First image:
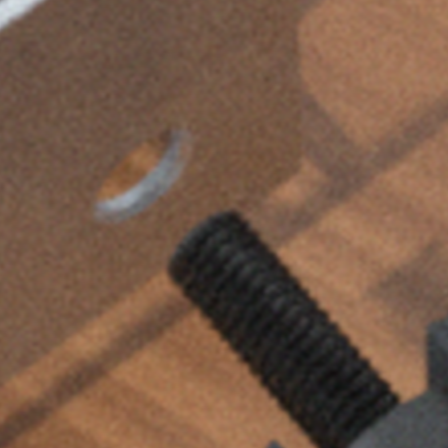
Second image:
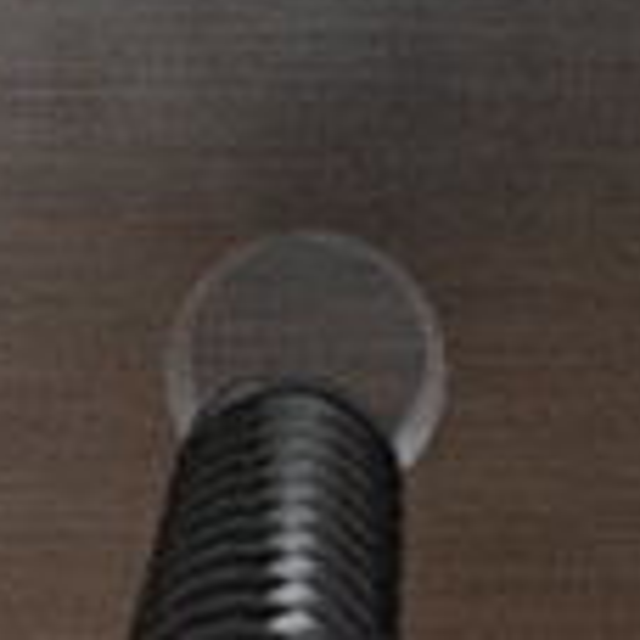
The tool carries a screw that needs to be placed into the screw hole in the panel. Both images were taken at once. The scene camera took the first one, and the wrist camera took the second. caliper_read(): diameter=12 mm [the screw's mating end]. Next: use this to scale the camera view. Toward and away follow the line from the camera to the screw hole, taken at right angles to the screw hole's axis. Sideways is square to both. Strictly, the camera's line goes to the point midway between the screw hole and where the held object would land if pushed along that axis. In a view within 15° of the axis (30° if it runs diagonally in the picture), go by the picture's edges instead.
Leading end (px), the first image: (203, 243)
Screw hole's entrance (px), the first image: (143, 176)
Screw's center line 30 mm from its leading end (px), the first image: (358, 423)
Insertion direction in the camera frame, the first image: [-0.61, -0.56, 0.57]
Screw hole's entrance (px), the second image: (305, 370)
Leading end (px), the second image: (289, 486)
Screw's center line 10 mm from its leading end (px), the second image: (270, 607)
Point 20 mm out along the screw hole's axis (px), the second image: (274, 584)
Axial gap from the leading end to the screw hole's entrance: 11.8 mm
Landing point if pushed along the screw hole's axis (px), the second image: (306, 369)
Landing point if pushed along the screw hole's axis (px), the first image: (144, 176)
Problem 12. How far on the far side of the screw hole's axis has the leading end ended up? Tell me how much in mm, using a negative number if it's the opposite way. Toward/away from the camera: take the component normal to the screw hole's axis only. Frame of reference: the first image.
0.0
